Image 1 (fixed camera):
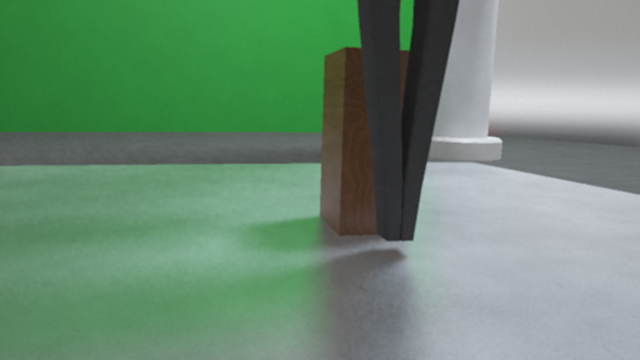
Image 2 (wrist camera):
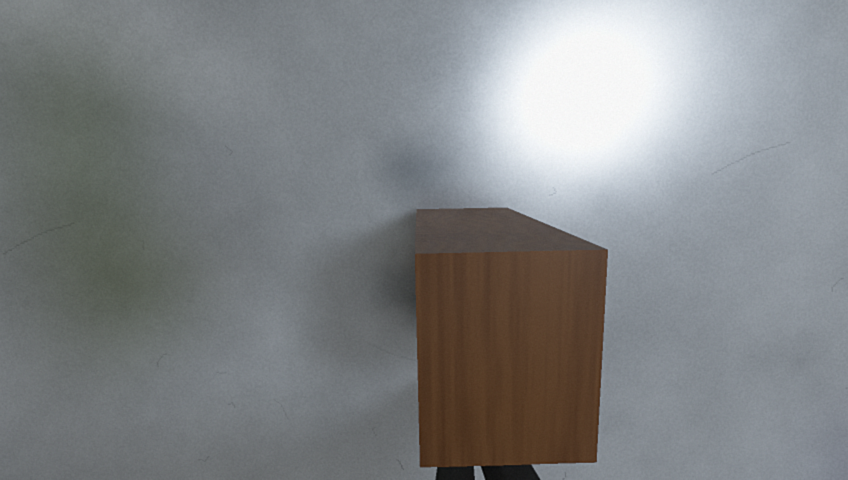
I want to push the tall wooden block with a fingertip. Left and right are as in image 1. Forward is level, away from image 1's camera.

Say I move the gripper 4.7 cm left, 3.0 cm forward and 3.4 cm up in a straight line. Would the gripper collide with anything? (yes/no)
yes
